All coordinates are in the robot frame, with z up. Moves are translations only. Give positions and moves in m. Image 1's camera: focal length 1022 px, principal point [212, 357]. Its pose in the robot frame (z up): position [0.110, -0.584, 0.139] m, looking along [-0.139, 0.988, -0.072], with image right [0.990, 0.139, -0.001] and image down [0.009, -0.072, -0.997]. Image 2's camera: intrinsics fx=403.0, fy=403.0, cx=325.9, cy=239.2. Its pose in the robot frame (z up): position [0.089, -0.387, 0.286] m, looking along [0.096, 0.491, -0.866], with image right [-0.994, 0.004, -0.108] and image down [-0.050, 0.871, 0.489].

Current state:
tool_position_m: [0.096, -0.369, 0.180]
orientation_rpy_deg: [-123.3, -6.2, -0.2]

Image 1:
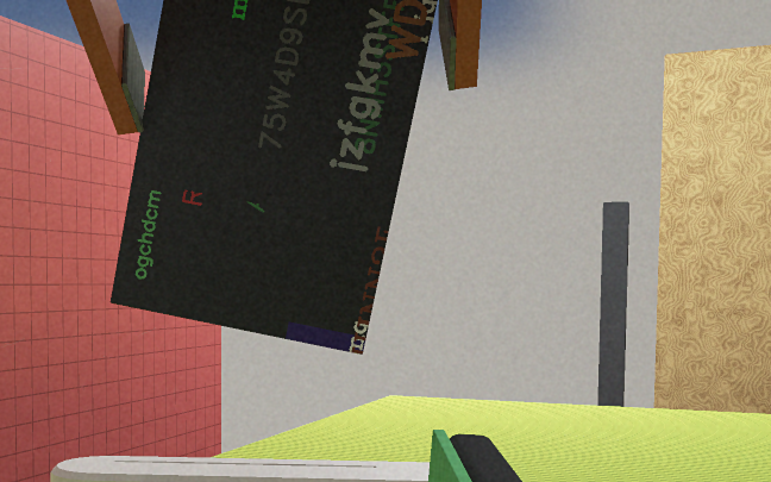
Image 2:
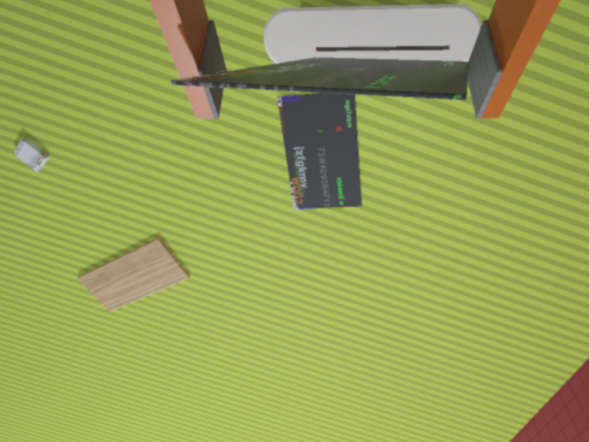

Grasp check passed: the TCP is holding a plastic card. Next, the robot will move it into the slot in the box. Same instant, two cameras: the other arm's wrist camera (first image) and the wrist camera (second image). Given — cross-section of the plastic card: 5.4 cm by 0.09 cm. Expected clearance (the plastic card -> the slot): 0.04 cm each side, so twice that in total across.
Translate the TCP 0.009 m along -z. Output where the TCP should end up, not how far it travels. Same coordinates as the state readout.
[0.096, -0.369, 0.171]

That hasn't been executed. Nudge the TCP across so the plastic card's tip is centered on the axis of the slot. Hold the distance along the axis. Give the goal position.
[0.098, -0.371, 0.180]
